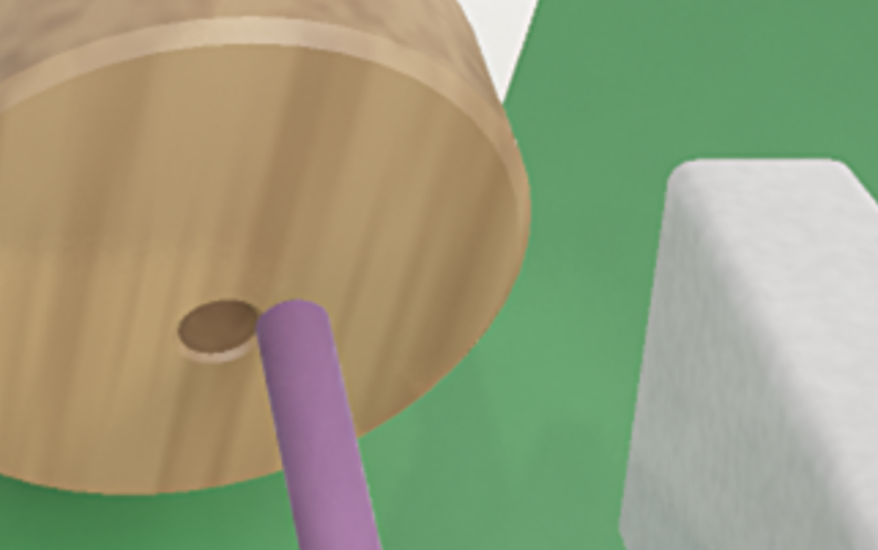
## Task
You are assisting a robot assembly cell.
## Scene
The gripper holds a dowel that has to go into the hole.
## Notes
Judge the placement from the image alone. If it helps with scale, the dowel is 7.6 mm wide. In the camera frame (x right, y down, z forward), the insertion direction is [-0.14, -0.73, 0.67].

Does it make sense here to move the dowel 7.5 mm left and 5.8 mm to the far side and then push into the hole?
Not yet. Swing the dowel's rear end 2.1° right, pivoting on its leading end. Then make that move, and push it straight in.
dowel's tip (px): (291, 319)
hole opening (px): (219, 331)
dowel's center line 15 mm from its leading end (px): (315, 433)
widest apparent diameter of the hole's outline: 82 px
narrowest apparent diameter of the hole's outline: 52 px
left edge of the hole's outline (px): (179, 341)
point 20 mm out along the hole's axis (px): (255, 480)
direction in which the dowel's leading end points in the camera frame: [-0.10, -0.73, 0.67]
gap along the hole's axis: 5.5 mm
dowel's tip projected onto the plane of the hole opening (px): (280, 280)
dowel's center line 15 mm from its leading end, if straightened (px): (320, 432)
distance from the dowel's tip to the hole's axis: 9.5 mm
